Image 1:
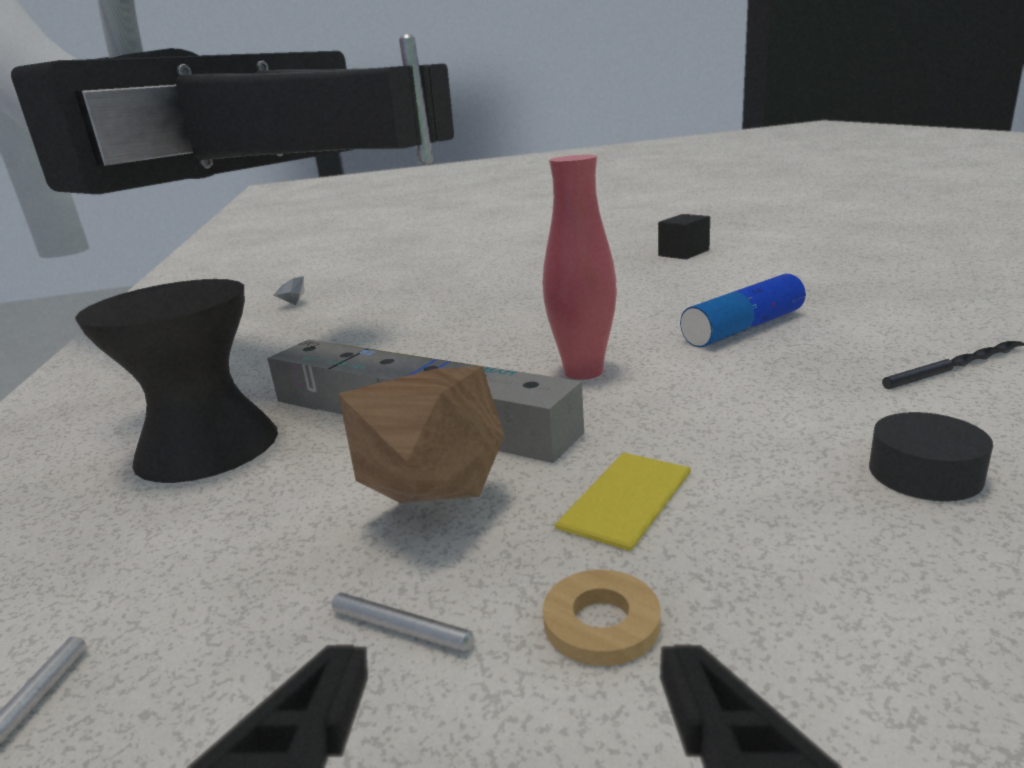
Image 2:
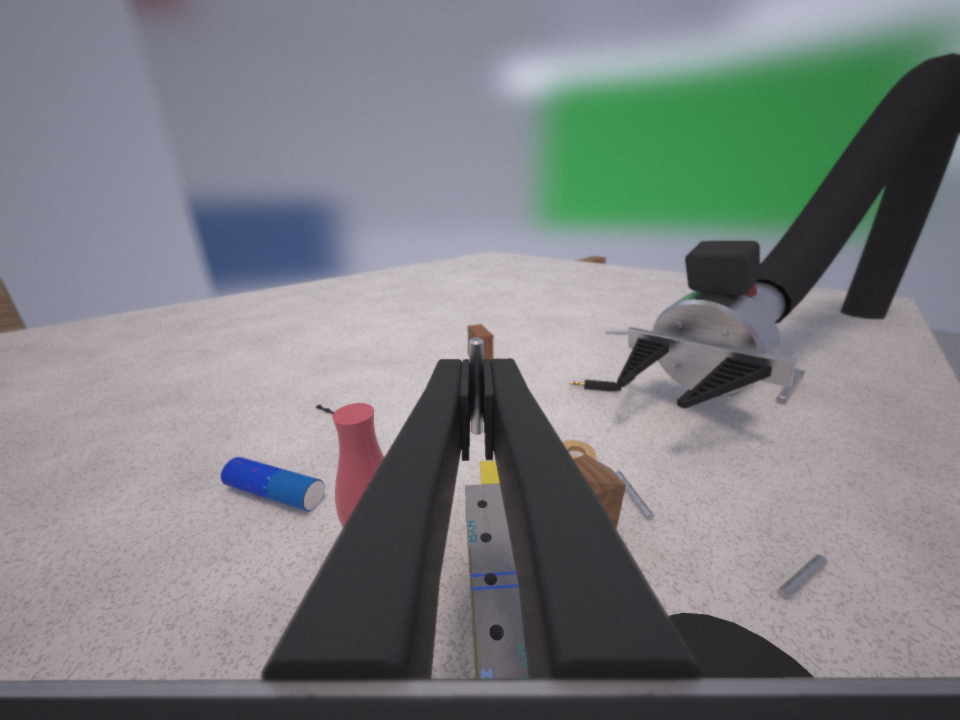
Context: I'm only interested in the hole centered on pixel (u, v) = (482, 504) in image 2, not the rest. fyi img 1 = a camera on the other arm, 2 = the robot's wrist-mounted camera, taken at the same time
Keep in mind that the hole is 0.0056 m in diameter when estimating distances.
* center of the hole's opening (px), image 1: [530, 384]
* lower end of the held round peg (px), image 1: [426, 163]
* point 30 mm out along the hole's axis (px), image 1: [523, 298]
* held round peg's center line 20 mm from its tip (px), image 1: [415, 97]
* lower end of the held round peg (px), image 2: [477, 432]
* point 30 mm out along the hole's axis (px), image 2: [482, 458]
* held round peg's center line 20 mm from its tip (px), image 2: [476, 385]
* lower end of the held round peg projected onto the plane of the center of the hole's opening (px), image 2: [478, 566]
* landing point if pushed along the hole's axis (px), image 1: [452, 366]

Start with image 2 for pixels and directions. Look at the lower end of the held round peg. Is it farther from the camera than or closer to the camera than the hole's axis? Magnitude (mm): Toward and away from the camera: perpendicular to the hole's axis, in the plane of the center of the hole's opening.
36.0 mm closer

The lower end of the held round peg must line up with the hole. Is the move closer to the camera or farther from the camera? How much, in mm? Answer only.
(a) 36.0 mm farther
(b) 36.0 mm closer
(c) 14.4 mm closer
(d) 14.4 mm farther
a

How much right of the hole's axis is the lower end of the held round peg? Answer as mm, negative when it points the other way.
-2.0

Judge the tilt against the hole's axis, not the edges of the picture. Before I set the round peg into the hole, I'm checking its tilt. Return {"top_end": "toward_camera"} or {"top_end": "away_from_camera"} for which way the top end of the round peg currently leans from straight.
{"top_end": "toward_camera"}

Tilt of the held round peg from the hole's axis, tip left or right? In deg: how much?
0 degrees
